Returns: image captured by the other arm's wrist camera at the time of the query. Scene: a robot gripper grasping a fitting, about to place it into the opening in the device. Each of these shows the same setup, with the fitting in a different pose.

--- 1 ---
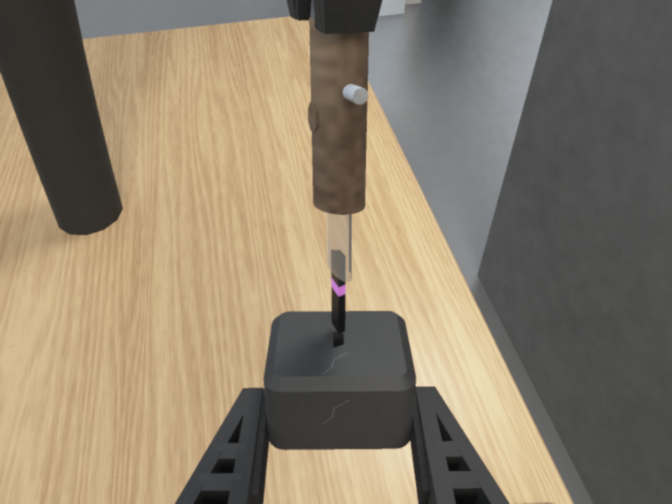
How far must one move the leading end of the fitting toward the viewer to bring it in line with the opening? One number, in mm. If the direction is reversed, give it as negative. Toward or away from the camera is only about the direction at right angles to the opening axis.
1.4
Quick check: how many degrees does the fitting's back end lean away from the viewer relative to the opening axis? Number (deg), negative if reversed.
5.7
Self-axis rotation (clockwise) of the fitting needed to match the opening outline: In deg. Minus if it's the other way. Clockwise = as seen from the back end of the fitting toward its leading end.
17.3
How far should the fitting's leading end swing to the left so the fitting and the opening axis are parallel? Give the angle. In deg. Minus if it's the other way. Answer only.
0.1
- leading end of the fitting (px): (338, 327)
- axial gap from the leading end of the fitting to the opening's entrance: 1.4 mm

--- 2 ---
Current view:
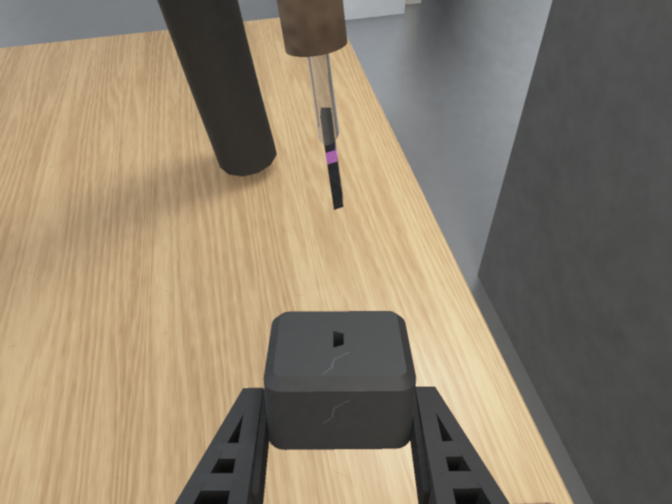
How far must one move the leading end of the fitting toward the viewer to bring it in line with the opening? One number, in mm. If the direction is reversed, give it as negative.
0.0
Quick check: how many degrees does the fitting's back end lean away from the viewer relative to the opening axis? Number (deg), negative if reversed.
-4.0
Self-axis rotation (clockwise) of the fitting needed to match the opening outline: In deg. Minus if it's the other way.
-0.9
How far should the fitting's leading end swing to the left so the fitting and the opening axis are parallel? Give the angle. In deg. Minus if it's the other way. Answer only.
7.2
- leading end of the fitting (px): (338, 203)
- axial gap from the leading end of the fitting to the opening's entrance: 27.4 mm

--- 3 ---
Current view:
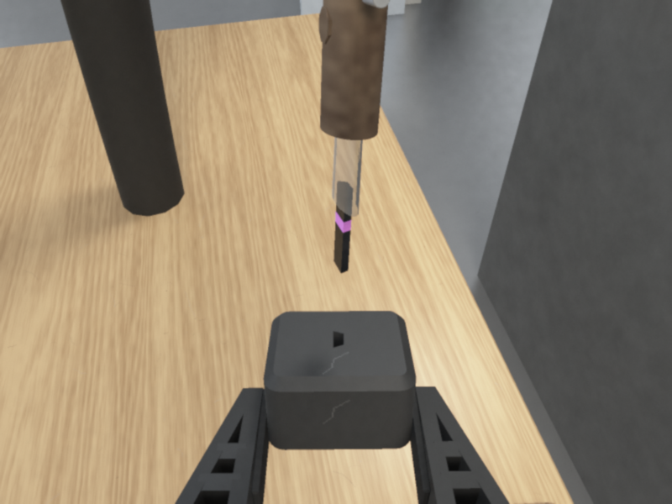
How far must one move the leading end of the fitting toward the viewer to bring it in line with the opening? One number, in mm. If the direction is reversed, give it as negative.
1.0
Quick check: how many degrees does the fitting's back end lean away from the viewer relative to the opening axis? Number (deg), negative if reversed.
0.4
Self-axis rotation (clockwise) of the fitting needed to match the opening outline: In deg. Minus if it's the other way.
16.2
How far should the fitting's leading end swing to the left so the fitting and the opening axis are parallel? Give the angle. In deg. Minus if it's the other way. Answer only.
-2.4
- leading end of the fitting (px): (341, 267)
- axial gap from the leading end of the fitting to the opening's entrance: 14.9 mm

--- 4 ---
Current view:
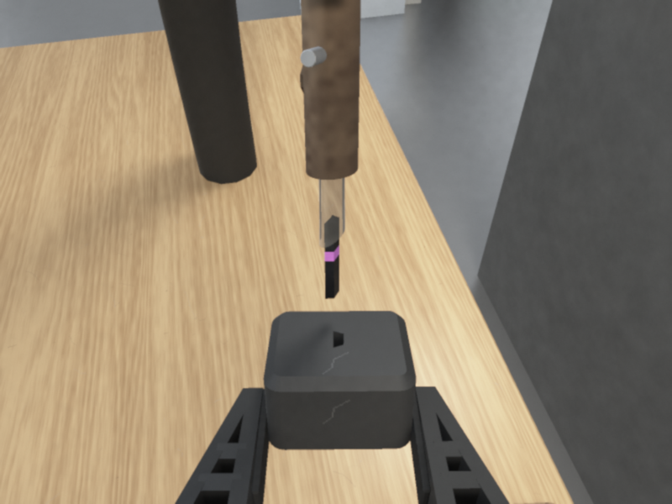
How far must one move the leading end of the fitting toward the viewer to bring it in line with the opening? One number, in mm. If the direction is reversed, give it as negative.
5.5
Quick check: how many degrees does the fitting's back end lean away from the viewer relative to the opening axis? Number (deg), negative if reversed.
3.5
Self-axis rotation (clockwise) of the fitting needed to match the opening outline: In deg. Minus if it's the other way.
-19.9
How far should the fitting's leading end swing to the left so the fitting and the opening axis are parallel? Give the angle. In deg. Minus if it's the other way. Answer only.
0.1
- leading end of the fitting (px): (333, 294)
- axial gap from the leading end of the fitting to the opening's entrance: 6.2 mm

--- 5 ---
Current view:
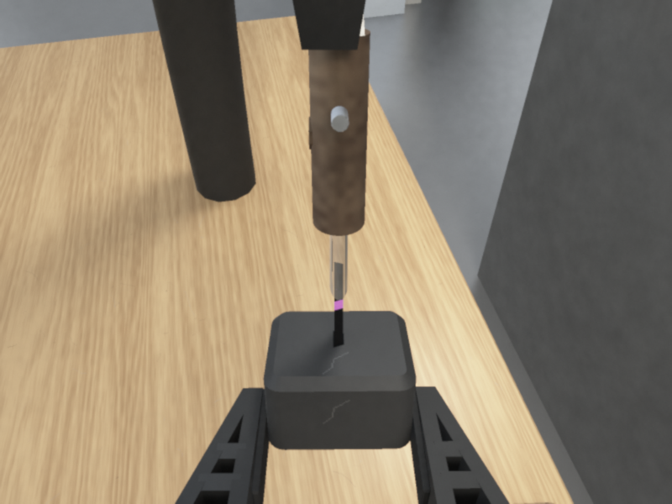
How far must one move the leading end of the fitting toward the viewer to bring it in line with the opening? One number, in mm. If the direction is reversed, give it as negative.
0.0
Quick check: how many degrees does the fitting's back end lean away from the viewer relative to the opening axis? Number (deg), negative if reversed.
0.0
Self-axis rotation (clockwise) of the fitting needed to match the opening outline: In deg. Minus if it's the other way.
0.0
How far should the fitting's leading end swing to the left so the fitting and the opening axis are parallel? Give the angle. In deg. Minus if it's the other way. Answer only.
0.0
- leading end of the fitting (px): (338, 338)
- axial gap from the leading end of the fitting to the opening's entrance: 0.1 mm

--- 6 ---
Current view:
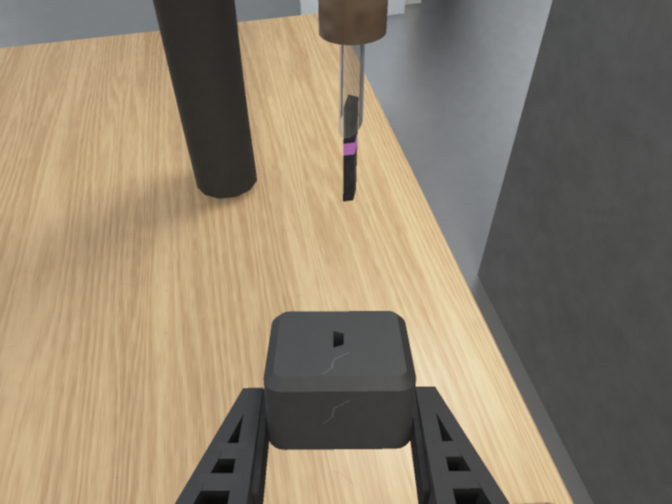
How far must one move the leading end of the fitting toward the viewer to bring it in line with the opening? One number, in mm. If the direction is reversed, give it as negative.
-2.3
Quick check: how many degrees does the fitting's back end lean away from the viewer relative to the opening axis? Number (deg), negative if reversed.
-8.7
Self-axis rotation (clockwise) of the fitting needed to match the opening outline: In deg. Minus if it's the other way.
-9.9
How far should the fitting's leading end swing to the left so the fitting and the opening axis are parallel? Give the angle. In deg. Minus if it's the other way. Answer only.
-0.1
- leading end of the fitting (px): (349, 194)
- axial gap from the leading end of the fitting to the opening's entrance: 29.9 mm

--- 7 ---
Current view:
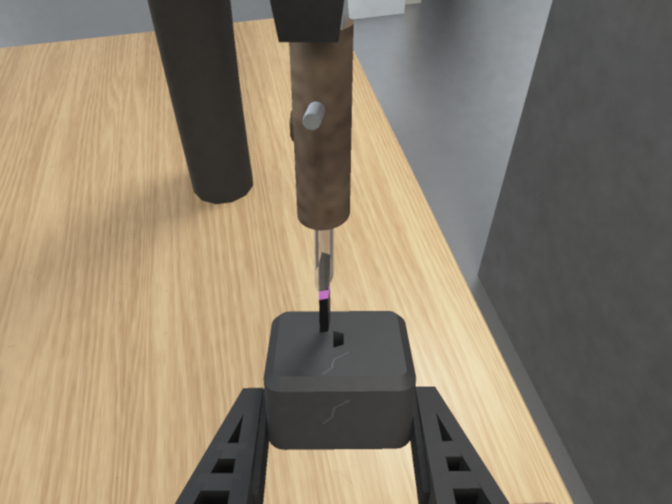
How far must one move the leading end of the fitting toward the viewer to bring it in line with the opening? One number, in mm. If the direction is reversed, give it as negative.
1.5
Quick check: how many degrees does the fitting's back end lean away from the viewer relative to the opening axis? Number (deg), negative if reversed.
-4.6
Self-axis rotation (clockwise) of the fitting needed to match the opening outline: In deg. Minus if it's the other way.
-7.3
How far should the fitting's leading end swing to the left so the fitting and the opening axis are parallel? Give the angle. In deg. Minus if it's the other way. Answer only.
0.0
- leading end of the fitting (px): (325, 325)
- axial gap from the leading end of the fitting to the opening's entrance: 1.8 mm

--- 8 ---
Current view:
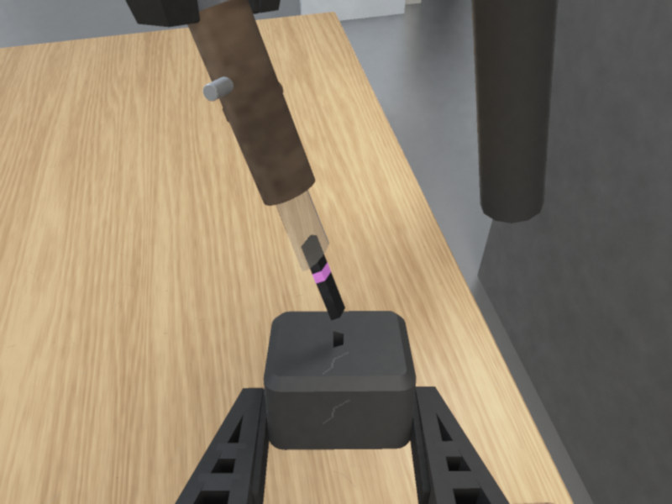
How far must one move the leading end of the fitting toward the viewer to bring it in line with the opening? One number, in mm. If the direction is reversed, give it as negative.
-0.1
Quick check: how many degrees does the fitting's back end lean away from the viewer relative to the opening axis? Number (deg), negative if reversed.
5.3
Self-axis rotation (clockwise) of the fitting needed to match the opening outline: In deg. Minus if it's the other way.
-20.4
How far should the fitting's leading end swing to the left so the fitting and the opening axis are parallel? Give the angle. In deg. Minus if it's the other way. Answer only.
19.2
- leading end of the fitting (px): (339, 313)
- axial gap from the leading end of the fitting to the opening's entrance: 5.9 mm
